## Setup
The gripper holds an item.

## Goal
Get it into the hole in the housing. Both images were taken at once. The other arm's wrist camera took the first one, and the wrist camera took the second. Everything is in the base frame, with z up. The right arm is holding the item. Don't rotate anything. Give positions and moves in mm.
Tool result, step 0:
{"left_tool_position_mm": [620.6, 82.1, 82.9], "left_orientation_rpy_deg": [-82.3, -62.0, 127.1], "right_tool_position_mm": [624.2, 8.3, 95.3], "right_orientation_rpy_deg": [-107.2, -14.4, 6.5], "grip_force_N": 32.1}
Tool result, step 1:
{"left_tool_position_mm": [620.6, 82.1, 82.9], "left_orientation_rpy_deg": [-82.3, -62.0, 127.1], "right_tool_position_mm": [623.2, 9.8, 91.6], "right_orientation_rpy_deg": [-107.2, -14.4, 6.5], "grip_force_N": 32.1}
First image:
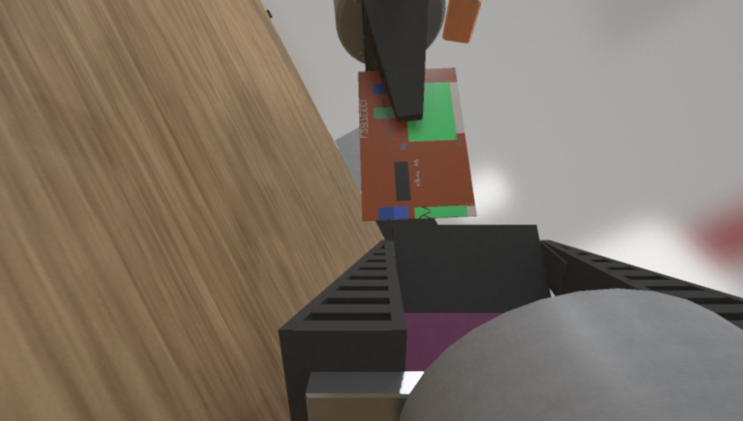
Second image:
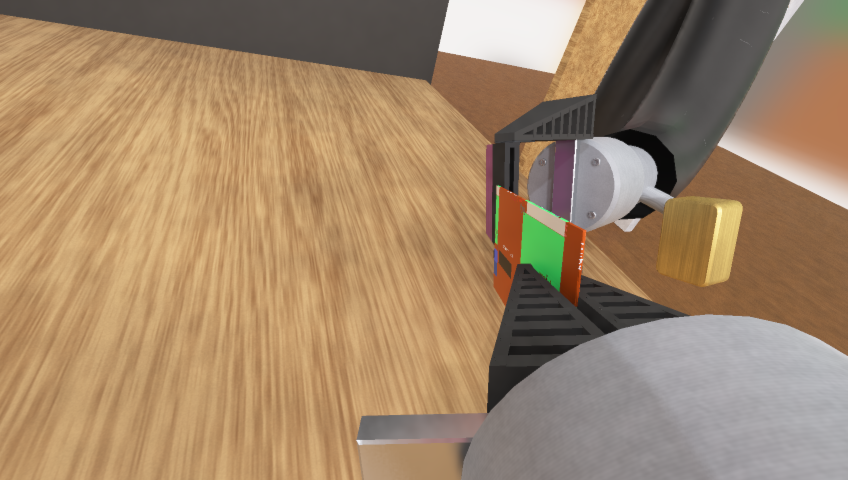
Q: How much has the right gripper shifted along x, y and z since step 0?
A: [-1.0, 1.5, -3.7]
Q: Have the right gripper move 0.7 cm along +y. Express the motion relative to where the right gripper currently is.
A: [0.0, 7.0, 0.0]
